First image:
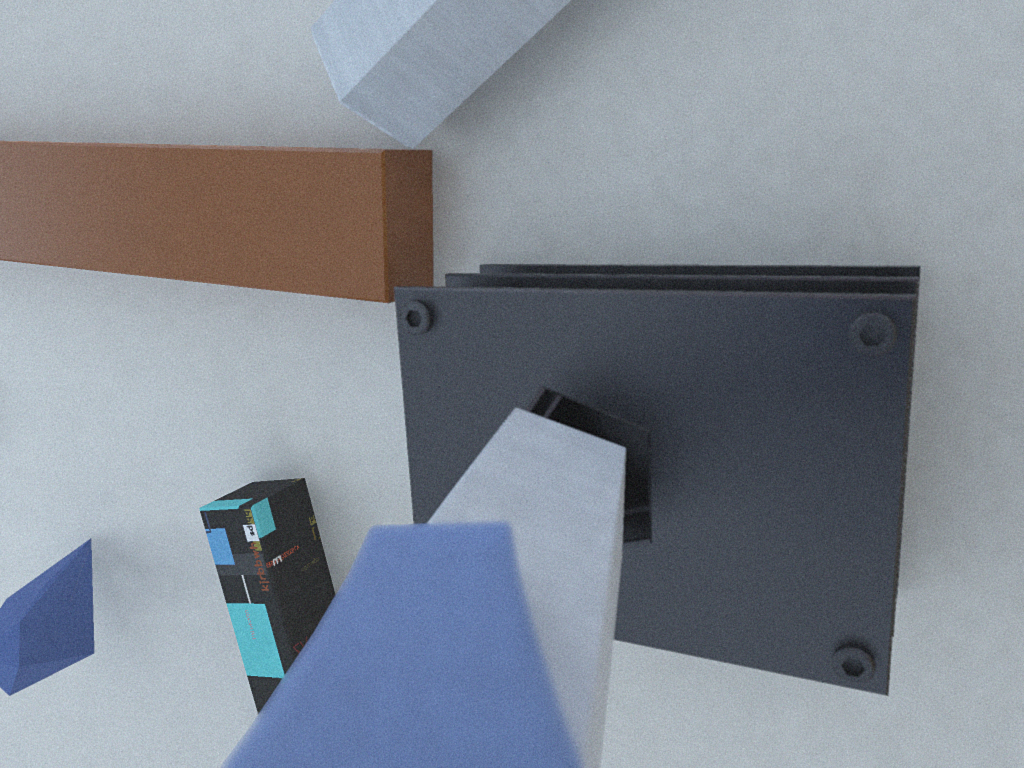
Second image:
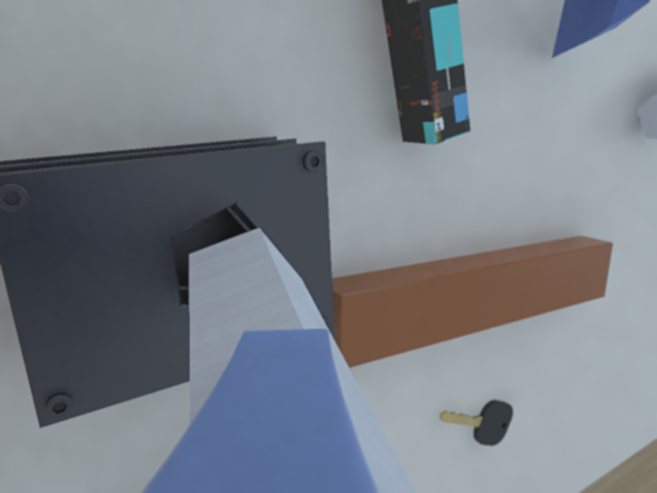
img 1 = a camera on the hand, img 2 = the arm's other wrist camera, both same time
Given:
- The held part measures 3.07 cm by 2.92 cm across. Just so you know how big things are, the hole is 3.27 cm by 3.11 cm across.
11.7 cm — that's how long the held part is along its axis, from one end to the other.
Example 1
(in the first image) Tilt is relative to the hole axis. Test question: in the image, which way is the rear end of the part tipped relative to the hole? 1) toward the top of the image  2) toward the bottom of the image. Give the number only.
1
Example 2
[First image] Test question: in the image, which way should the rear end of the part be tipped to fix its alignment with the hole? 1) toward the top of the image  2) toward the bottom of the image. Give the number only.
2
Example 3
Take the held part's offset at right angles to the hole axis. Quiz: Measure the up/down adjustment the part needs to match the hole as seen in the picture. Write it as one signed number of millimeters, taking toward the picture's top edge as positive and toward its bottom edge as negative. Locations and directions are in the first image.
-2.0 mm
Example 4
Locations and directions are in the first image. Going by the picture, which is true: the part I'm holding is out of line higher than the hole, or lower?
higher
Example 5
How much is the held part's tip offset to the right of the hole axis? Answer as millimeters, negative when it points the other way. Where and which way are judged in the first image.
0.5
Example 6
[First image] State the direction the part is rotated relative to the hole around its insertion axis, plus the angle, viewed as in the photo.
clockwise, 2°
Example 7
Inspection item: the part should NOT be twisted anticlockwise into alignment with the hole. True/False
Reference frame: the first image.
False
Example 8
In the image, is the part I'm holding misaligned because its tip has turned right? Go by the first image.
No
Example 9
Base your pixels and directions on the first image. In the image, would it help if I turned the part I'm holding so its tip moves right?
Yes
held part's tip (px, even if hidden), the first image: (545, 496)
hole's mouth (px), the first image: (573, 478)
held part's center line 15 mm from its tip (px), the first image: (532, 528)
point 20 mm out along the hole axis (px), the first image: (527, 520)
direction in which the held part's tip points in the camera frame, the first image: [0.17, -0.20, 0.97]
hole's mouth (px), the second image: (225, 262)
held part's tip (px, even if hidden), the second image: (241, 282)
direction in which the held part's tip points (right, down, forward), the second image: [-0.25, -0.32, 0.91]
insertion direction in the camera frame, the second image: [-0.51, -0.22, 0.83]
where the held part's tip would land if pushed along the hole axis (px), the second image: (224, 268)
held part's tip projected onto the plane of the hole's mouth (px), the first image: (576, 469)
